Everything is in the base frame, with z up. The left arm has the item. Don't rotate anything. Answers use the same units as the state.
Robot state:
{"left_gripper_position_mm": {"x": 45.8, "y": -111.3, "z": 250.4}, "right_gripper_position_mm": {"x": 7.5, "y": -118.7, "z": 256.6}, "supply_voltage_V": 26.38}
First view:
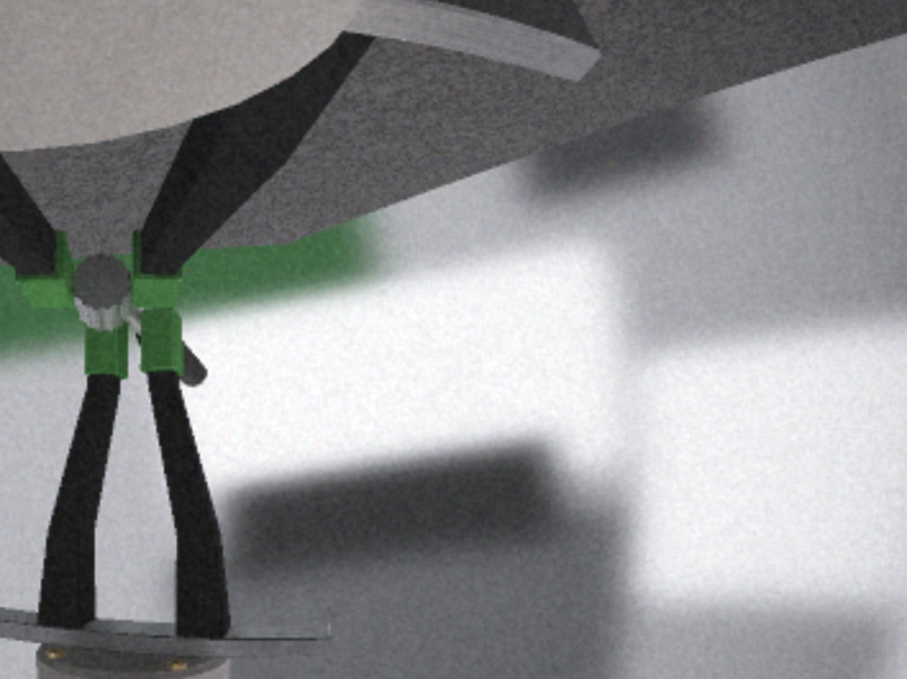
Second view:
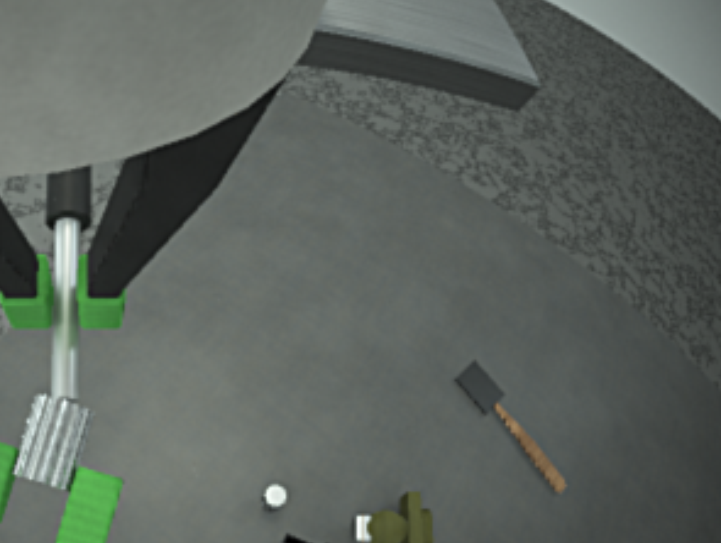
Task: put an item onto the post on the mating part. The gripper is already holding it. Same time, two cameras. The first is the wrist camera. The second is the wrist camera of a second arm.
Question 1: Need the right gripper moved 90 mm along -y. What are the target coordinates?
{"x": 7.5, "y": -208.7, "z": 256.6}
